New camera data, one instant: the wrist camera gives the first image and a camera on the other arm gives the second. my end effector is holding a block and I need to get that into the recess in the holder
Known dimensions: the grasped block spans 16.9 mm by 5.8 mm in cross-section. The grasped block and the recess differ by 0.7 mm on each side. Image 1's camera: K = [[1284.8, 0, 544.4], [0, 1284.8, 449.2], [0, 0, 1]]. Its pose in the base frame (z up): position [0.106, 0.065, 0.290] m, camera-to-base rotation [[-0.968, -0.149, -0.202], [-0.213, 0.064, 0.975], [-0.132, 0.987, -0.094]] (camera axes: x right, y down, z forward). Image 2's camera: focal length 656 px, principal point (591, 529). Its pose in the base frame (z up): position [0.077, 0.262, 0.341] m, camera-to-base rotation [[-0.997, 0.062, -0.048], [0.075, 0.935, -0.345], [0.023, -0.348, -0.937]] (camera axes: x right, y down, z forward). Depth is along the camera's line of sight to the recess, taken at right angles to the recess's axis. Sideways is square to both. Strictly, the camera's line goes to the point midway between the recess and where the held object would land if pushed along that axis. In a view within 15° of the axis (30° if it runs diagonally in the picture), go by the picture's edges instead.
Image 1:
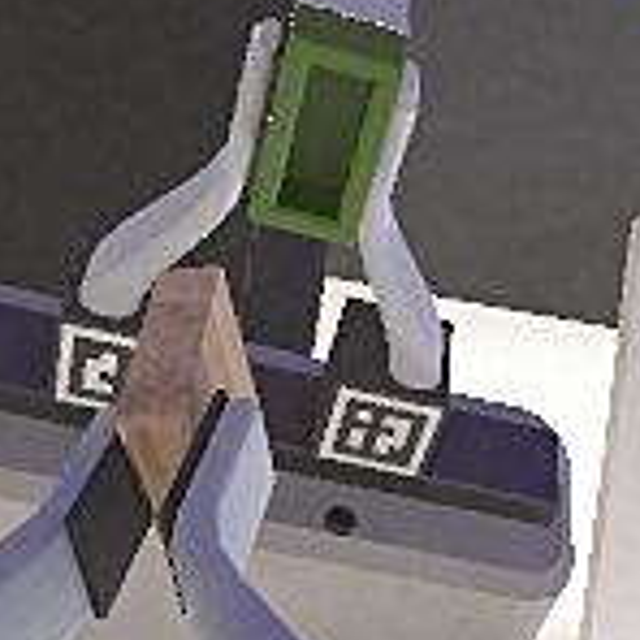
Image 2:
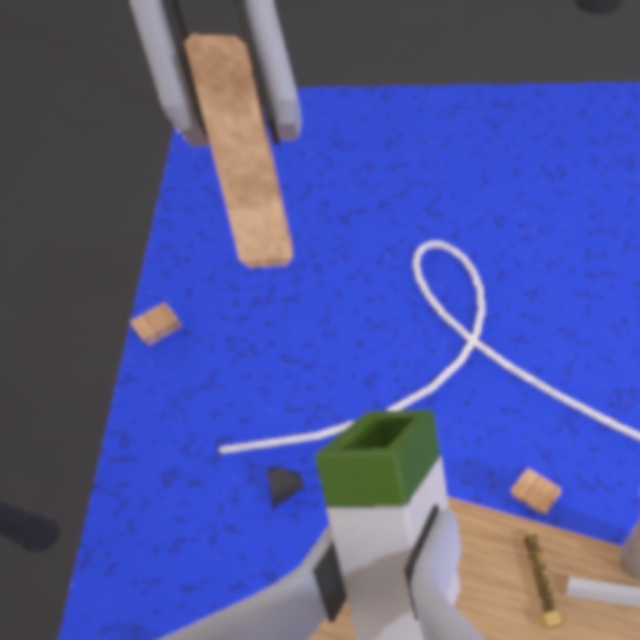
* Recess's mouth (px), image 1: (323, 148)
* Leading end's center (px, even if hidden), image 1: (212, 334)
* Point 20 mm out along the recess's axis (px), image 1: (308, 247)
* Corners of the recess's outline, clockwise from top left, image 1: (309, 65), (375, 84), (336, 224), (274, 208)
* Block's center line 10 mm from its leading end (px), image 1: (197, 398)
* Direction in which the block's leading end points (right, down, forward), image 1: [-0.05, -0.67, 0.74]
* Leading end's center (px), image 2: (271, 263)
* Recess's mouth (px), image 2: (379, 429)
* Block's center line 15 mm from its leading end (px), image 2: (240, 132)
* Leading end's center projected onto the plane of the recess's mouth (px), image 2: (313, 448)
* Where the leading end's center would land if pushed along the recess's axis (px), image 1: (243, 198)
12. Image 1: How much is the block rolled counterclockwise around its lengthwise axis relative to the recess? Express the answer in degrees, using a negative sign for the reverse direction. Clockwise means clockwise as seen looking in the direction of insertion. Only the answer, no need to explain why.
23
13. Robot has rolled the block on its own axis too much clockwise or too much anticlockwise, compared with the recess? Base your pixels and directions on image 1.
anticlockwise
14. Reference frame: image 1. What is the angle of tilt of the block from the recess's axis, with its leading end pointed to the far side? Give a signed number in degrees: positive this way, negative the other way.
0
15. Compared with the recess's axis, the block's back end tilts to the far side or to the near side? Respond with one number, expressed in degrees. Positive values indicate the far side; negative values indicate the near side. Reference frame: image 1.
0
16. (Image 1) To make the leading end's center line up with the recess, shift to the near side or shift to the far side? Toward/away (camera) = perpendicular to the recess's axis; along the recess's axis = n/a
Near side
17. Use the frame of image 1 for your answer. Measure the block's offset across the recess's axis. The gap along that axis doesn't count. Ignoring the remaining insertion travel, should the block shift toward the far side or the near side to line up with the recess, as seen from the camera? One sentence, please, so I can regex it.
It should shift toward the near side.
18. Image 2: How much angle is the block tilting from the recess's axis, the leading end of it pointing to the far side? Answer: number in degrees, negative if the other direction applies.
0
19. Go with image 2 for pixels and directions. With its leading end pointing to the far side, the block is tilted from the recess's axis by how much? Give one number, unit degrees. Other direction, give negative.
0
